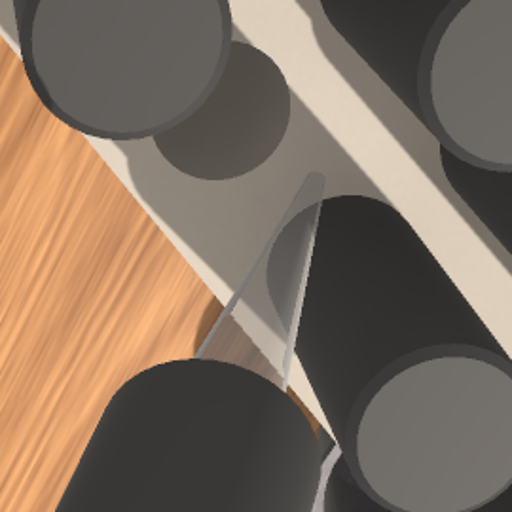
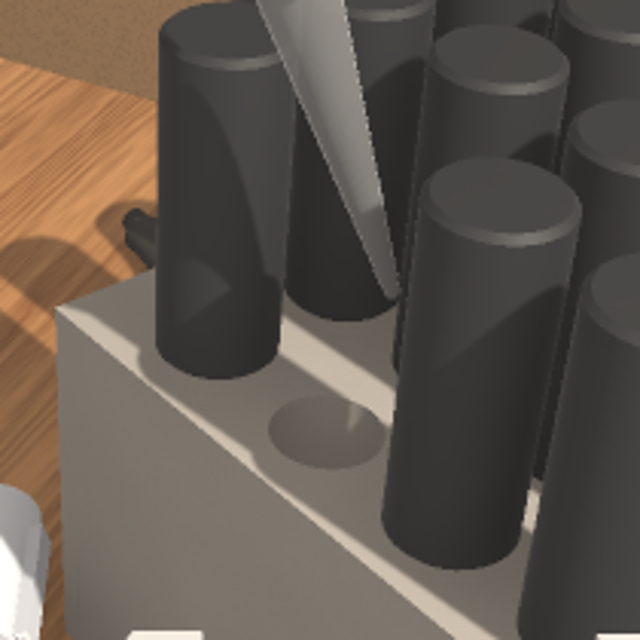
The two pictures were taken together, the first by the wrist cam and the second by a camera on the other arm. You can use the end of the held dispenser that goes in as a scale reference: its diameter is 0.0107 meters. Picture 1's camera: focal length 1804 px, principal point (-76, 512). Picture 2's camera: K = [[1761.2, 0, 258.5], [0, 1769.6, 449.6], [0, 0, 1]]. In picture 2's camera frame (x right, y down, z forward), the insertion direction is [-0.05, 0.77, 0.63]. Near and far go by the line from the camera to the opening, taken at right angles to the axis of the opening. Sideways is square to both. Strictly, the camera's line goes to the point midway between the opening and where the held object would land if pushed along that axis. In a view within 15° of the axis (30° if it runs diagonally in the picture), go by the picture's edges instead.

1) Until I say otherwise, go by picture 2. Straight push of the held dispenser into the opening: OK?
Not yet. Swing the held dispenser's tail end 17.5° right and 11.4° away from the camera, pivoting on its tip. Move the held dispenser 7 mm left. Then guide it straight in.
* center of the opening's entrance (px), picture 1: (219, 111)
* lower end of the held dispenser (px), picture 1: (315, 180)
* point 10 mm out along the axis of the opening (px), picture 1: (231, 132)
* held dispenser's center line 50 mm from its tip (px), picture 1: (221, 422)
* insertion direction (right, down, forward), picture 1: [0.01, -0.45, 0.90]
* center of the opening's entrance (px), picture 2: (326, 431)
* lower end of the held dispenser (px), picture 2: (392, 293)
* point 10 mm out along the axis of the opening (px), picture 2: (332, 375)
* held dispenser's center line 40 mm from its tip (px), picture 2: (318, 55)
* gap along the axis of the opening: 25 mm
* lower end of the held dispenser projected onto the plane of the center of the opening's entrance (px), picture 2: (376, 439)
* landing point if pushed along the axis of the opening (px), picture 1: (277, 121)
